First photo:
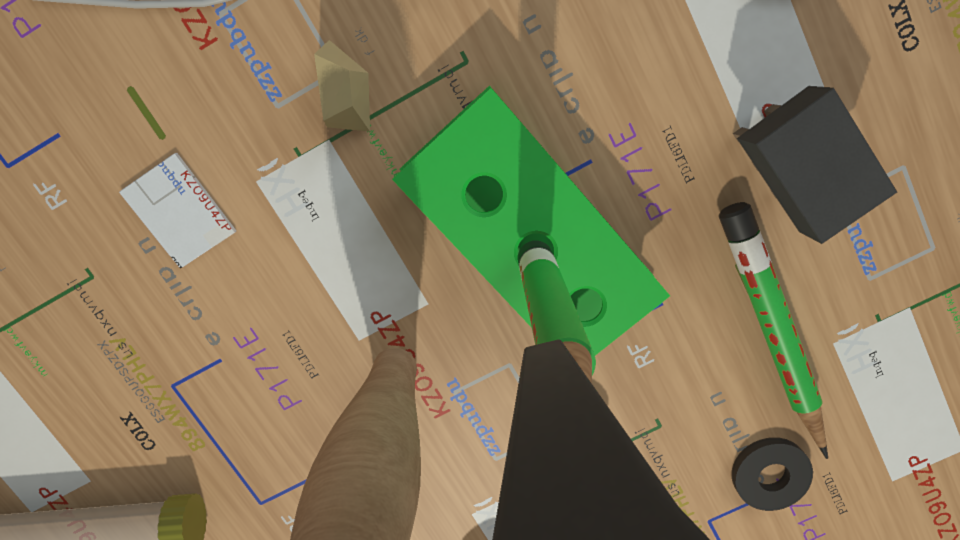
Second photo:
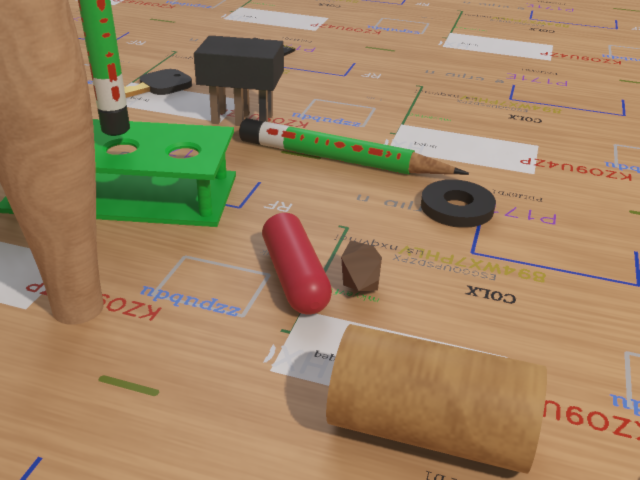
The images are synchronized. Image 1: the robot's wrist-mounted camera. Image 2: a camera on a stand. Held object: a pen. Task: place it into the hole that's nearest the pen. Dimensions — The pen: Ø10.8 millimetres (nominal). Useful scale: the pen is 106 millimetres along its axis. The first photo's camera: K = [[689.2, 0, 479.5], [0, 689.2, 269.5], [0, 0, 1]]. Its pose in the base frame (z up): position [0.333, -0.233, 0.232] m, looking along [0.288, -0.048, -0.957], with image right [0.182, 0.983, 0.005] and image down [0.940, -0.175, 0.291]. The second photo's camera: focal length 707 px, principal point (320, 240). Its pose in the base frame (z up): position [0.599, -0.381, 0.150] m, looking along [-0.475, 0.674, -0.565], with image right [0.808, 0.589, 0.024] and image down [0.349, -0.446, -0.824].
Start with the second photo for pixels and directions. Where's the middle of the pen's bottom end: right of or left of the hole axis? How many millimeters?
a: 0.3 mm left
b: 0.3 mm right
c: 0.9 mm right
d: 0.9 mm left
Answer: d

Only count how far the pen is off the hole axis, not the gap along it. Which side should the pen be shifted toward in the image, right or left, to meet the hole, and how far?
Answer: Right, 0.9 mm

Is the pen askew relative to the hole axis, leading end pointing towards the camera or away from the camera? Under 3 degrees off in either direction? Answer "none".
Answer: none

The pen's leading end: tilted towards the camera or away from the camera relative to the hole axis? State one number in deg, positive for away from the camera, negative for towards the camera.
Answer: -1

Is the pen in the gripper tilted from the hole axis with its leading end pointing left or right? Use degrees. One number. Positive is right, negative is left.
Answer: +1
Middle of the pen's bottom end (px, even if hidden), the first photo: (535, 256)
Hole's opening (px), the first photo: (536, 252)
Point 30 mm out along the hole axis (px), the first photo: (545, 281)
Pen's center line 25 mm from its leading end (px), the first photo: (542, 280)
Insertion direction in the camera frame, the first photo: [-0.01, -0.29, 0.96]
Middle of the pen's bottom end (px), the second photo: (116, 130)
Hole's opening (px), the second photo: (121, 146)
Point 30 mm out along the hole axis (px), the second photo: (109, 72)
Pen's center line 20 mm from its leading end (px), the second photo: (107, 80)
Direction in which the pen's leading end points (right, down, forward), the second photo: [-0.01, 0.83, 0.56]
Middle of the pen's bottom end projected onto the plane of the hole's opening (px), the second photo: (118, 146)
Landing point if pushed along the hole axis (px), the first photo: (533, 251)

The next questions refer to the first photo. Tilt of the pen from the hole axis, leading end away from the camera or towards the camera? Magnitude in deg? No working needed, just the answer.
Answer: 1 degree away
